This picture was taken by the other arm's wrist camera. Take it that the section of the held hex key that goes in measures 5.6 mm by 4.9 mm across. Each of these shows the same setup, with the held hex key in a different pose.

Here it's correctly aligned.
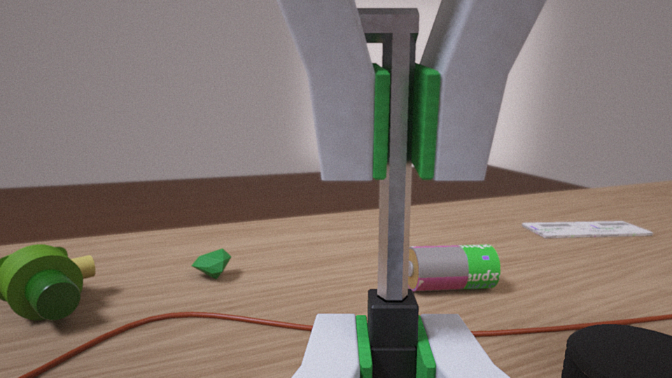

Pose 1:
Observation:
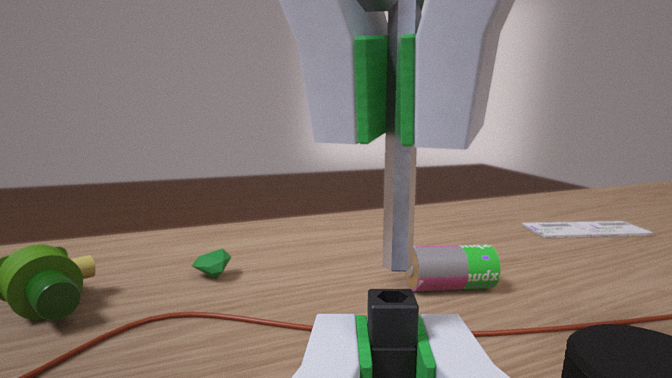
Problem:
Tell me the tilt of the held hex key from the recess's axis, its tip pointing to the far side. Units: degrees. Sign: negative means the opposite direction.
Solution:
0
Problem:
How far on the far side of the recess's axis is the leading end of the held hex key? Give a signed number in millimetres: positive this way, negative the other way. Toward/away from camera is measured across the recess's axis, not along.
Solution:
1.3
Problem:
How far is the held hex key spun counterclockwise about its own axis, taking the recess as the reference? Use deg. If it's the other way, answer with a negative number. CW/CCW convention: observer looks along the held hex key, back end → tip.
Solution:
-1
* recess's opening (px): (392, 296)
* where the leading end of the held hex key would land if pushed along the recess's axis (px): (396, 293)

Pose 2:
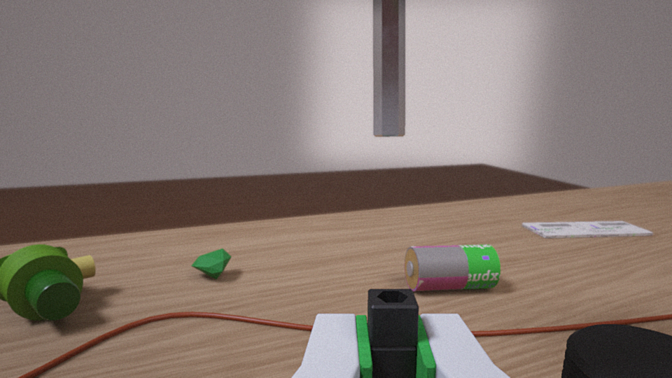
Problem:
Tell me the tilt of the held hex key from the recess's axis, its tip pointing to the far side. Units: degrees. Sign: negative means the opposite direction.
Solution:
-6
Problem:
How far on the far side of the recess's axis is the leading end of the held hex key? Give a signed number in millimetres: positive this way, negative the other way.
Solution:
1.0
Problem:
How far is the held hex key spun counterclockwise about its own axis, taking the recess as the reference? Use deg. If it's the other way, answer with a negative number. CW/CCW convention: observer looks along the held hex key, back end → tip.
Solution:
-2
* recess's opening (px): (392, 296)
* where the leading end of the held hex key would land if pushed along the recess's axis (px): (385, 293)

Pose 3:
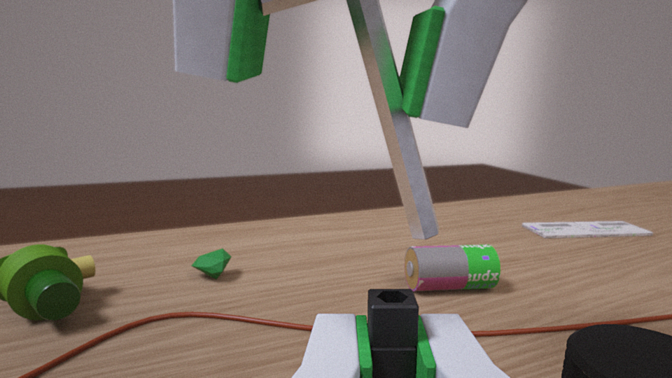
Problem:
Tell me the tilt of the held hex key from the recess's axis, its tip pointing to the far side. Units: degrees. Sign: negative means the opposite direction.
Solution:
5
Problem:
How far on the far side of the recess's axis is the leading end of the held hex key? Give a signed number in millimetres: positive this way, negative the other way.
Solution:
4.4
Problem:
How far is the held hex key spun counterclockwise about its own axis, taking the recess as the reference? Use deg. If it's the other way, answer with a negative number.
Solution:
15
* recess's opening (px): (392, 296)
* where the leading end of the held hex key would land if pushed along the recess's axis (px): (424, 289)

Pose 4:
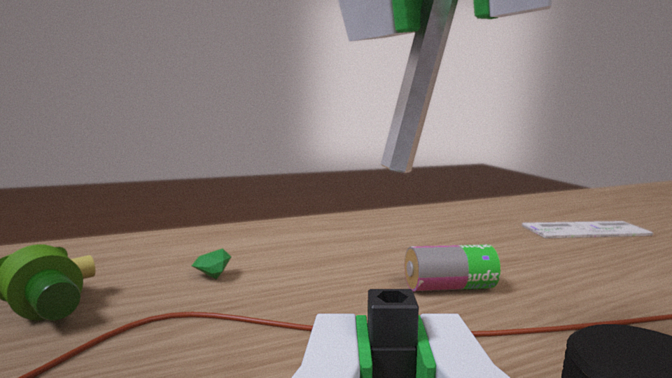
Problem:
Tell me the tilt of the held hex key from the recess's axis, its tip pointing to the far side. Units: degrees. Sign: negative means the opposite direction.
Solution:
-2
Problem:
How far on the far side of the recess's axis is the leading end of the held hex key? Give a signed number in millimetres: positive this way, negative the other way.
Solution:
1.1
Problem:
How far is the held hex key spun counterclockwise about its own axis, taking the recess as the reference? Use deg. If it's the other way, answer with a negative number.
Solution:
-1
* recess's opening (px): (392, 296)
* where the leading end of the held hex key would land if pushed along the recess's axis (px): (392, 294)

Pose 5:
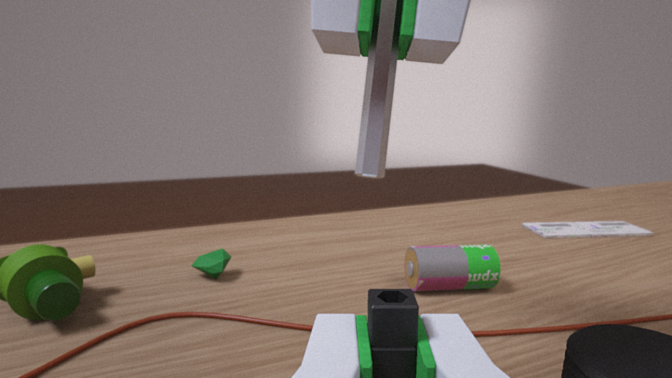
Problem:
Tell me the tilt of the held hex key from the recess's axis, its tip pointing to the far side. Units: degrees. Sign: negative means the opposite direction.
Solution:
-14
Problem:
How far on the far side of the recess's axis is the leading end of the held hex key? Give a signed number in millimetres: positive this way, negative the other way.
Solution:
5.5
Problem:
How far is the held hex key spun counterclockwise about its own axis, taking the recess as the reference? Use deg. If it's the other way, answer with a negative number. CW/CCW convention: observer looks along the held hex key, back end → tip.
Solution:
-5
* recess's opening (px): (392, 296)
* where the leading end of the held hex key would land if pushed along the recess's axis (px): (367, 283)

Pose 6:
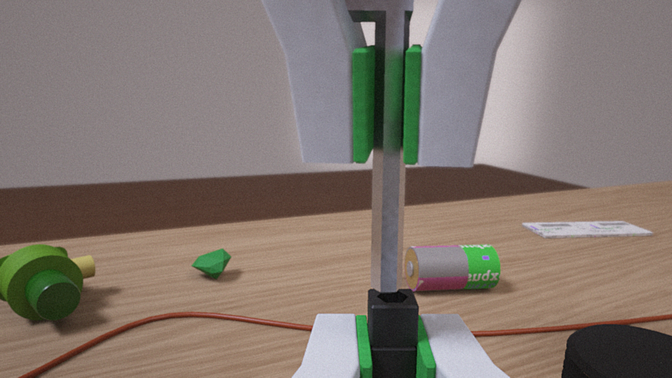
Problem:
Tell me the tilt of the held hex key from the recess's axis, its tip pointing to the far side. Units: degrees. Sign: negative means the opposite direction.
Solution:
0
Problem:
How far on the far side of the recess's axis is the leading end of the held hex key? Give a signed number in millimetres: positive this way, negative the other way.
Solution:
-3.2
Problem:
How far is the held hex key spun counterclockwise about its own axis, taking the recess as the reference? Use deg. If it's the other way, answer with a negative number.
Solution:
3
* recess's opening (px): (392, 296)
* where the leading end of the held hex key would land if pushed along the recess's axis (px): (385, 303)
